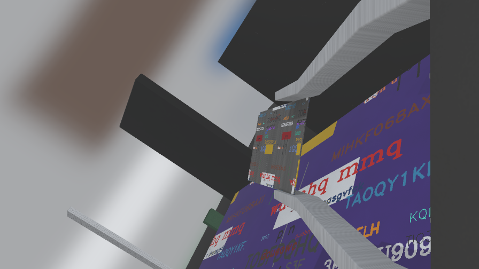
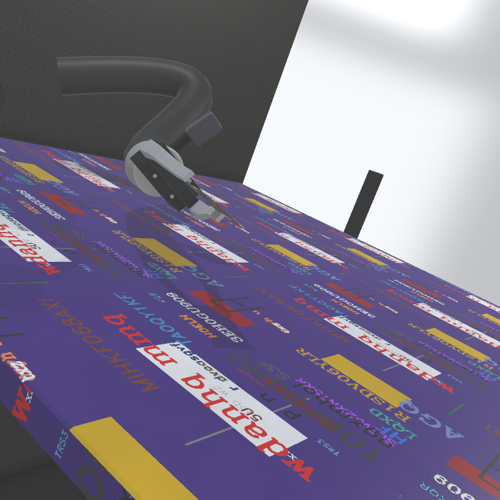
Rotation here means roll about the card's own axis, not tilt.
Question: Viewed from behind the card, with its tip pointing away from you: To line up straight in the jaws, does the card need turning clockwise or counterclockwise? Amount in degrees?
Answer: counterclockwise, 9 deg

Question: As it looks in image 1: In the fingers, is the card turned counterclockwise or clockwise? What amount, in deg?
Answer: clockwise, 9 deg

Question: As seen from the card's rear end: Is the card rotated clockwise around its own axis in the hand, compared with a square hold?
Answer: yes

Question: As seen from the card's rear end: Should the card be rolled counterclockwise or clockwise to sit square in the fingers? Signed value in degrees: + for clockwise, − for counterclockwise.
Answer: -9
